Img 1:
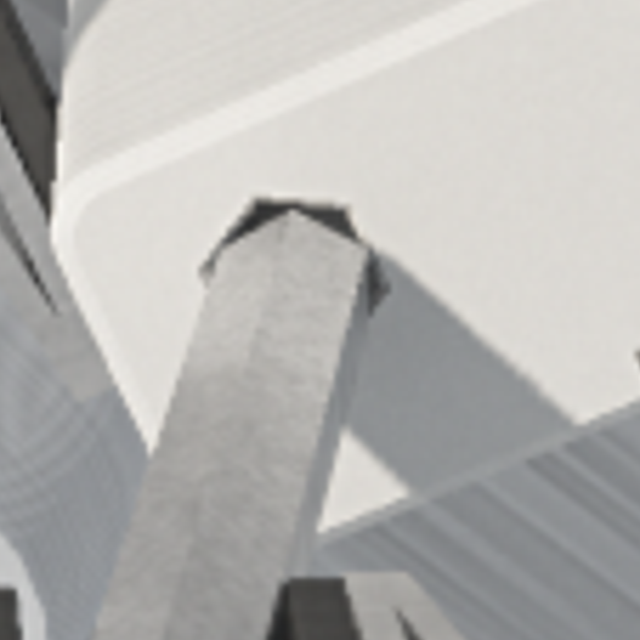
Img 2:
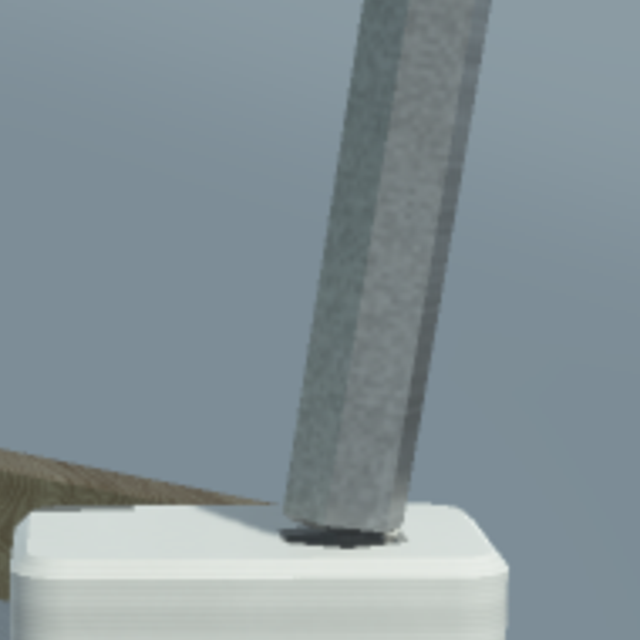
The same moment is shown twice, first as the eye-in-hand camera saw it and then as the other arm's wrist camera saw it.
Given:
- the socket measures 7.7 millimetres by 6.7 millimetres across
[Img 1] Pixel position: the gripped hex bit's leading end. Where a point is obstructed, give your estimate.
(296, 285)
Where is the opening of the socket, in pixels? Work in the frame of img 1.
(293, 280)
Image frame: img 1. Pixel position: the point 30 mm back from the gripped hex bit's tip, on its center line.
(212, 571)
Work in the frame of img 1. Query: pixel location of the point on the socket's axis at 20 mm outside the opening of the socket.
(304, 437)
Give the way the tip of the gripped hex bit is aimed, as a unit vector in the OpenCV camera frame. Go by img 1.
[0.19, -0.45, 0.87]
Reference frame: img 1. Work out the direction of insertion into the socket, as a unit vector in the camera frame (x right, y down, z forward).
[0.06, -0.41, 0.91]
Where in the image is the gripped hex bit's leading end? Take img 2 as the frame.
(341, 526)
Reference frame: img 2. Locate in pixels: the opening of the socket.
(342, 536)
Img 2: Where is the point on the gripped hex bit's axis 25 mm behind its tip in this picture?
(411, 100)
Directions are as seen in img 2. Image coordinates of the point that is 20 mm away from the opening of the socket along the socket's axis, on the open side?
(349, 195)
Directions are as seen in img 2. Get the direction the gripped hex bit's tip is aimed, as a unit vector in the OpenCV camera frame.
[-0.14, 0.95, 0.27]
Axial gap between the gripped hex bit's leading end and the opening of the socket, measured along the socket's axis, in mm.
0.6 mm
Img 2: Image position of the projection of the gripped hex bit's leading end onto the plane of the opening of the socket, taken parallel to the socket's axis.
(341, 535)
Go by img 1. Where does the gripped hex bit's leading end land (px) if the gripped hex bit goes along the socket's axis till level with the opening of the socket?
(295, 280)
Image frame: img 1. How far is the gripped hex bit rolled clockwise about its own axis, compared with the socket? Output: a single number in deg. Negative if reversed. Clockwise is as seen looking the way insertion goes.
22.0
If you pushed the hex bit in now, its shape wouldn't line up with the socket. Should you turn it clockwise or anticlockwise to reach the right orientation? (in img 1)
Turn it anticlockwise.
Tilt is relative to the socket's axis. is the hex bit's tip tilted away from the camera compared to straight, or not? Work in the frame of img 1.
no
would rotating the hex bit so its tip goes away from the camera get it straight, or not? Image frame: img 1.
yes
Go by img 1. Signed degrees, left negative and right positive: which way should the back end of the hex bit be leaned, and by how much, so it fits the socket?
+7.6°
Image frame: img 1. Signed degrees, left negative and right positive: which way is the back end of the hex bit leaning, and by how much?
-7.6°
